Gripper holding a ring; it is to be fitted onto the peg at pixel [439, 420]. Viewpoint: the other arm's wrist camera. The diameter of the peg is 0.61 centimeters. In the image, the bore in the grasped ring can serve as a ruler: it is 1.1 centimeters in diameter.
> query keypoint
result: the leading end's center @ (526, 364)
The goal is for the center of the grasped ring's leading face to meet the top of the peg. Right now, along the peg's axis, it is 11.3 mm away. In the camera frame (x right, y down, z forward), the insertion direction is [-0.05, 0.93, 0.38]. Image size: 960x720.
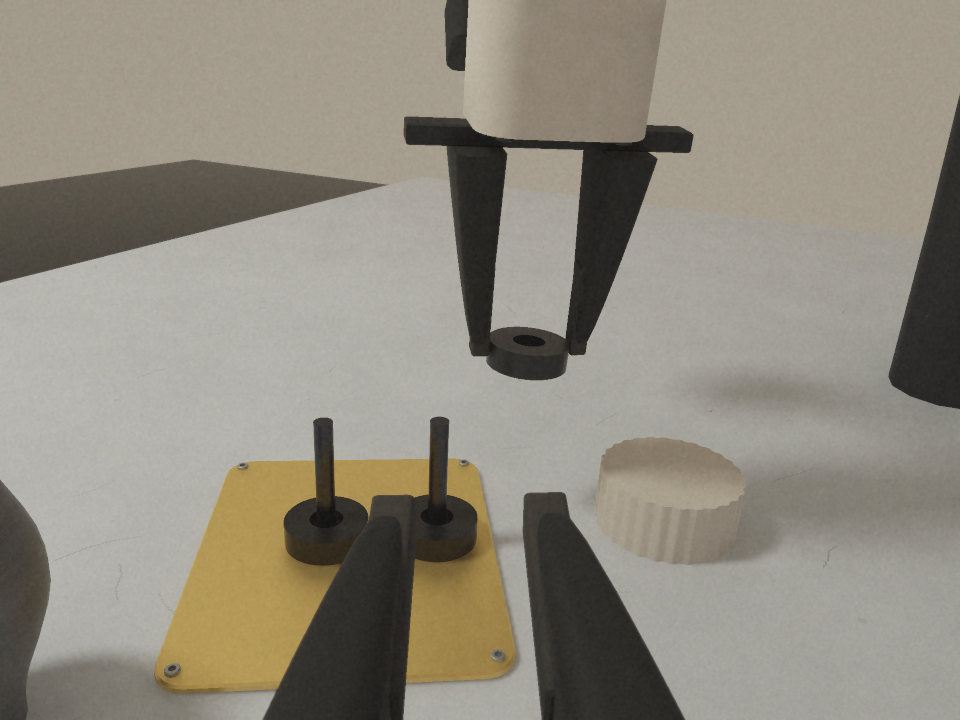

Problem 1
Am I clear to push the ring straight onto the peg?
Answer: Not yet. Swing the ring's top 3 degrees left, pivoting on its leading end. Move the ring 27.3 mm left and 23.3 mm toward the camera. Then slide it straight on.

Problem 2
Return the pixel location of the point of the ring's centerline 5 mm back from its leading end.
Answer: (527, 350)

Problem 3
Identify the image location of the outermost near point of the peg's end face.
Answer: (439, 425)

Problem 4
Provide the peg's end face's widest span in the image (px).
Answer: 19

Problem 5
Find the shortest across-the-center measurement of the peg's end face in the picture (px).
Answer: 9

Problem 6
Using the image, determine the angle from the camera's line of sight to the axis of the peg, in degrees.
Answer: 63

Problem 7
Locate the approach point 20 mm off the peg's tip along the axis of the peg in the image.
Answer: (441, 362)

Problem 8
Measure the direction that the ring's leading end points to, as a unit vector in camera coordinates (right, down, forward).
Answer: [-0.09, 0.92, 0.37]

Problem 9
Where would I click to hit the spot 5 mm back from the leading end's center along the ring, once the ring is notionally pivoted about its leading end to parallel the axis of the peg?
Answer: (527, 350)

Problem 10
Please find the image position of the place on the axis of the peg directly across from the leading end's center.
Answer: (440, 388)

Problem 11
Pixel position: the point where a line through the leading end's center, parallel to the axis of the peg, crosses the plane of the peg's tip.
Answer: (523, 394)
